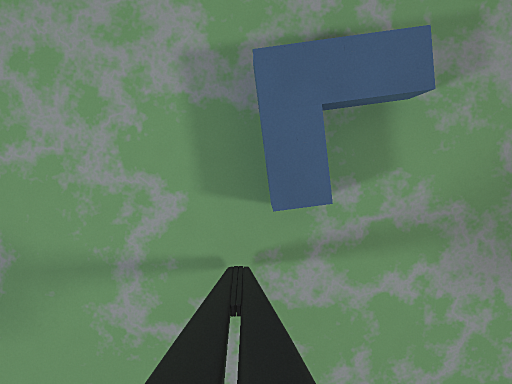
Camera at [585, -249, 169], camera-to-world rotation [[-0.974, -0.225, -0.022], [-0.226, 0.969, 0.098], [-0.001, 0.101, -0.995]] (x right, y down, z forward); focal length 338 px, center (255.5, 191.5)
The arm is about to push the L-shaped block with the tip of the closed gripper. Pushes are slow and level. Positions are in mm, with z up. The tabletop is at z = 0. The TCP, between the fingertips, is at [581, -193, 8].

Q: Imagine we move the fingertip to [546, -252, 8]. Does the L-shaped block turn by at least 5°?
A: Yes

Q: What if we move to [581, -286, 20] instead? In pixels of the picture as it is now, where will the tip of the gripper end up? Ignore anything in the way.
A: [285, 76]
